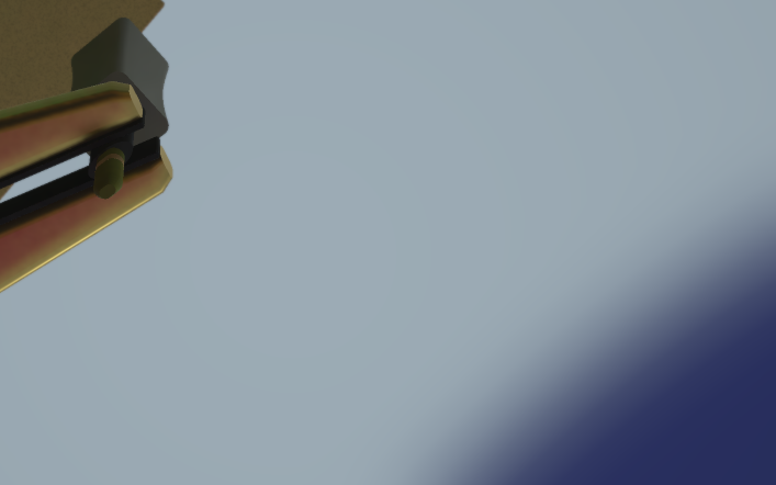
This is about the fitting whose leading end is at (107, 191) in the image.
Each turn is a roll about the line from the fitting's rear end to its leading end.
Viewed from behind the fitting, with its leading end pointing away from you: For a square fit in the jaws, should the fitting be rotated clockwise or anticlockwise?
anticlockwise
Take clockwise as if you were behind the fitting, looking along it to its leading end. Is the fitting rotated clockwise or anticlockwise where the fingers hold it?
clockwise
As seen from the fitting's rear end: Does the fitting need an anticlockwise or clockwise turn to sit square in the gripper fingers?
anticlockwise
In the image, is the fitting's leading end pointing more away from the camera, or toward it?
toward
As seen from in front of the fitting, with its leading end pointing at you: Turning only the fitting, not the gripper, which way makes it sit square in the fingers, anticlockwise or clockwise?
clockwise
